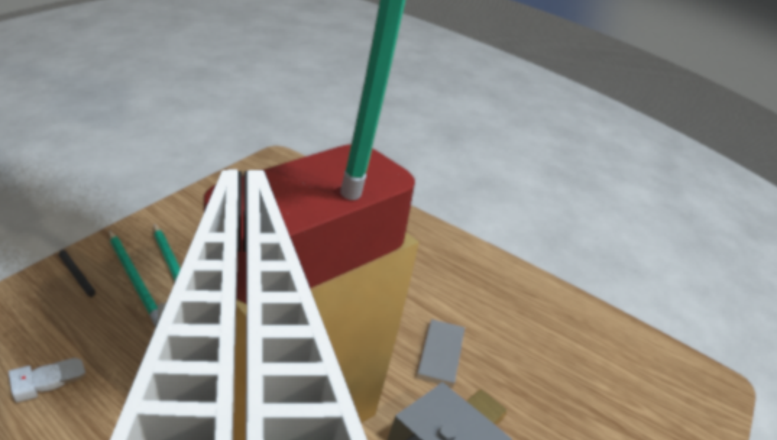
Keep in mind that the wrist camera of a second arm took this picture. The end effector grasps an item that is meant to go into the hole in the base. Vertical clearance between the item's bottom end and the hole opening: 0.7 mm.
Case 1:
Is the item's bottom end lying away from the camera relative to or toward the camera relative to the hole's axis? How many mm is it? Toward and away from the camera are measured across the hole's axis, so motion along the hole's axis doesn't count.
3.3 mm toward
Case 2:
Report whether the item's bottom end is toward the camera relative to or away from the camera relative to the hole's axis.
toward
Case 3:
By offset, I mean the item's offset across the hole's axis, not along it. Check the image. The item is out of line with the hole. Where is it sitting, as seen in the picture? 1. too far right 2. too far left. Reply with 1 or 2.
1
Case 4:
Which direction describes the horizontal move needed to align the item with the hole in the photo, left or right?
Left
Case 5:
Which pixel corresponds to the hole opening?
[344, 190]
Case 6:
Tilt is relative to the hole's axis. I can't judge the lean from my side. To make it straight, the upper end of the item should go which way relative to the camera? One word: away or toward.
away
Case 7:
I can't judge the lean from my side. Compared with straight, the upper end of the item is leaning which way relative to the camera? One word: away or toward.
toward
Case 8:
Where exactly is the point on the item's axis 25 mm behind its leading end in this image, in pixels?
[362, 143]
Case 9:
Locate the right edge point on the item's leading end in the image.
[358, 195]
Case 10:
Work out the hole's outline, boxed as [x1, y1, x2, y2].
[333, 184, 355, 196]
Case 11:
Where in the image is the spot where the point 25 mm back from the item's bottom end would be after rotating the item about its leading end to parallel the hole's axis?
[356, 137]
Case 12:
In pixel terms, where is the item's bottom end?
[350, 194]
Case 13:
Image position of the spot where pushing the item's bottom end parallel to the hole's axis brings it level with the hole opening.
[350, 195]
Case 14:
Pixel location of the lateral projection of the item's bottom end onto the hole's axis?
[344, 189]
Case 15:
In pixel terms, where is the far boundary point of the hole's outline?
[345, 184]
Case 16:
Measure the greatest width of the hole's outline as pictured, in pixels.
22
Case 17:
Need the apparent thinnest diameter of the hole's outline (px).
12
